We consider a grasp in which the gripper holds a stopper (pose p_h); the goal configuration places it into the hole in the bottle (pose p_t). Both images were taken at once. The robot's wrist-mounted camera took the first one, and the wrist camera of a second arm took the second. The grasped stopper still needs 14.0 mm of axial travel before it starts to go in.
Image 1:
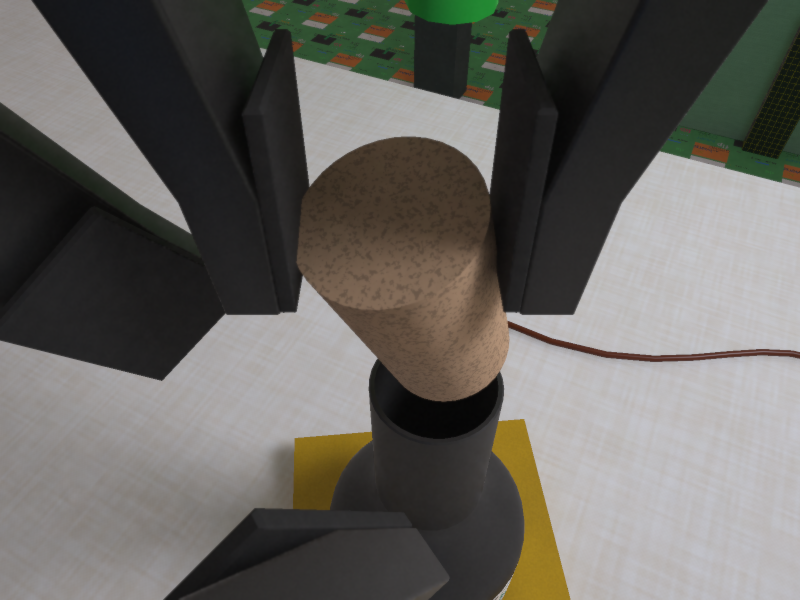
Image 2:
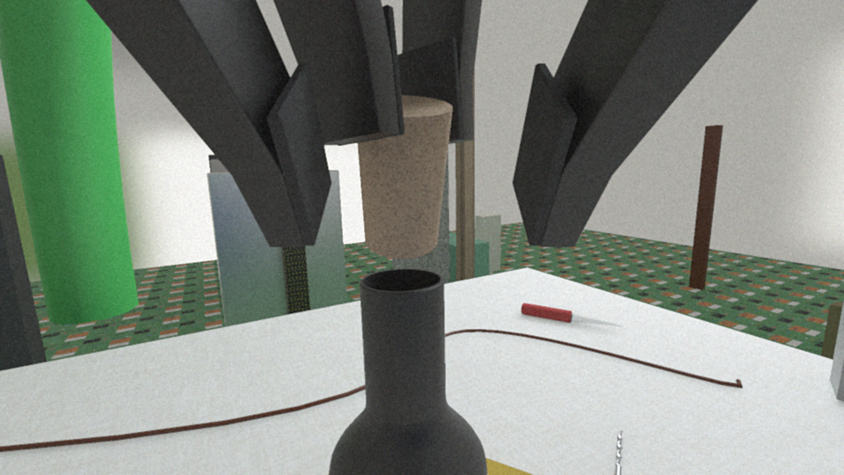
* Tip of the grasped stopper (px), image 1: [446, 340]
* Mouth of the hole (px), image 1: [436, 383]
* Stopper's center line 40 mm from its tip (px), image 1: [396, 236]
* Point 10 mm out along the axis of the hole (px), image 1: [438, 356]
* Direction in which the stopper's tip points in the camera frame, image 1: [0.25, 0.44, 0.86]
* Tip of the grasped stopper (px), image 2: [401, 238]
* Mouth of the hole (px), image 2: [402, 279]
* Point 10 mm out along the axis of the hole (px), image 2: [401, 251]
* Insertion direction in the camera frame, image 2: [0.02, 0.98, 0.18]
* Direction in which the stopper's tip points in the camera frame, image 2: [-0.04, 0.86, 0.50]
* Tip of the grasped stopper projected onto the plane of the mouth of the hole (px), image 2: [402, 277]
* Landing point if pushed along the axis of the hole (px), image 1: [443, 380]
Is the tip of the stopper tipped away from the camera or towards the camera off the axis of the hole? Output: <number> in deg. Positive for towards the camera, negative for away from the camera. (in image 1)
-16
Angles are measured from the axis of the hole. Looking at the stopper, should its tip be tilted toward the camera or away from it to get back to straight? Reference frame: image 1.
toward
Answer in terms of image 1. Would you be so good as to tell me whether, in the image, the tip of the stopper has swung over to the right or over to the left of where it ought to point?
It has swung 12° over to the right.
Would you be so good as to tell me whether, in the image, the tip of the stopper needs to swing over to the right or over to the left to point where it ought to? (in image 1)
It needs to swing 12° over to the left.
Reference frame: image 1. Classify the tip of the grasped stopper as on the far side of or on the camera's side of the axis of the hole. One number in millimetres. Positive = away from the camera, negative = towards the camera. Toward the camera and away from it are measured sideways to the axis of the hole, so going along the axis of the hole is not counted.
1.0
